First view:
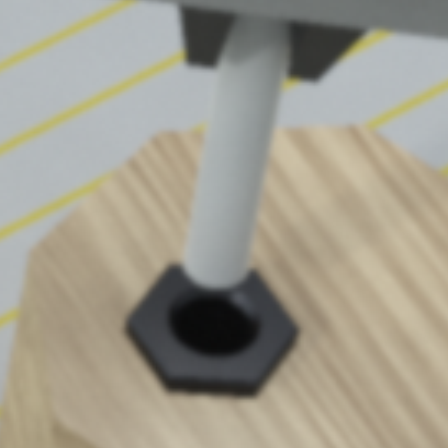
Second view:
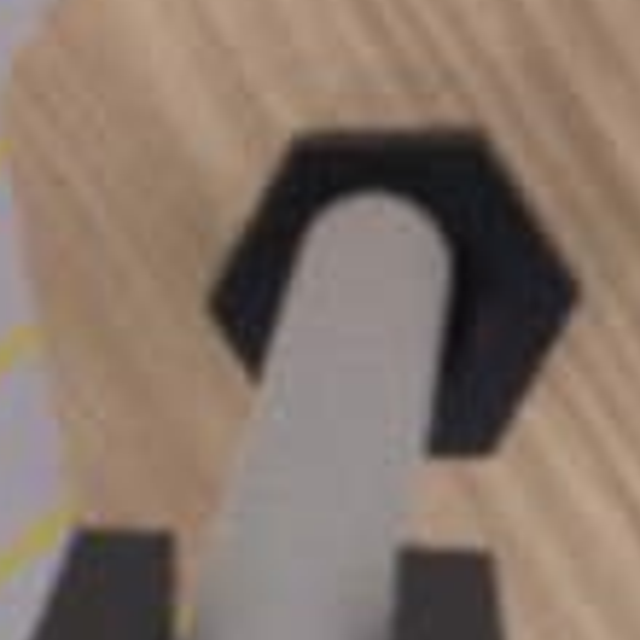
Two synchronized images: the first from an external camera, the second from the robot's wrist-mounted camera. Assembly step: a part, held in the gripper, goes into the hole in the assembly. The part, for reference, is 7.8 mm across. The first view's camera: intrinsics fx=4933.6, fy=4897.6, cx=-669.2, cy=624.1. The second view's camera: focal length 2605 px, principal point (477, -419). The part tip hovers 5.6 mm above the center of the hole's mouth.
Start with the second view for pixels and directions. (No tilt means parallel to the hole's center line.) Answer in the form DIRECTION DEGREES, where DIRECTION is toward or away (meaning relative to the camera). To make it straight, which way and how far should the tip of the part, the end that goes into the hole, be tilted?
toward 2
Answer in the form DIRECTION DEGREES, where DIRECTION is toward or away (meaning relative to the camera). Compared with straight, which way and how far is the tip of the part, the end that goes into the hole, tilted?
away 2
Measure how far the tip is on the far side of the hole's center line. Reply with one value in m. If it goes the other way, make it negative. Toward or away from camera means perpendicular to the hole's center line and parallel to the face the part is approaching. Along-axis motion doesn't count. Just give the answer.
-0.004
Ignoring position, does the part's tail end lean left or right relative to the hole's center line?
Left
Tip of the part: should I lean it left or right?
Left.
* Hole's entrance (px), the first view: (214, 321)
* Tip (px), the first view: (215, 263)
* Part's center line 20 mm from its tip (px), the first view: (236, 151)
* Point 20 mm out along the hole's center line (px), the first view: (238, 216)
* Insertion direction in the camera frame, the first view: [0.01, 0.57, 0.82]
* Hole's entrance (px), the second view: (392, 306)
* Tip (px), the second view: (374, 267)
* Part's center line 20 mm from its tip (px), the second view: (340, 420)
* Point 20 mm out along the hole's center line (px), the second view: (373, 471)
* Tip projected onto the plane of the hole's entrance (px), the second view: (379, 229)
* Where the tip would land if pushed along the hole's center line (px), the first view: (209, 292)
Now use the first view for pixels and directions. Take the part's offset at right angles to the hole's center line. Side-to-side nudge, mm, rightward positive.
1 mm
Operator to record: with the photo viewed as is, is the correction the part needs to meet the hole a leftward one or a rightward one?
Rightward
